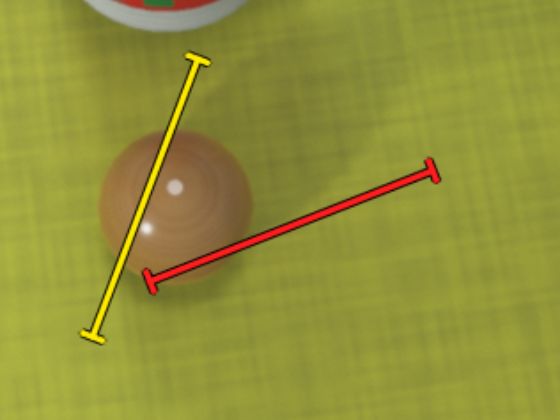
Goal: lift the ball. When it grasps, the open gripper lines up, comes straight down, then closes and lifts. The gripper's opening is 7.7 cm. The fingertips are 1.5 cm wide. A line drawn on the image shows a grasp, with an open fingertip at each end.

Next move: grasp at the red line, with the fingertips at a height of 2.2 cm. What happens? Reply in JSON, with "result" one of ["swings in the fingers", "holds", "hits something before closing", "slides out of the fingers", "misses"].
{"result": "hits something before closing"}
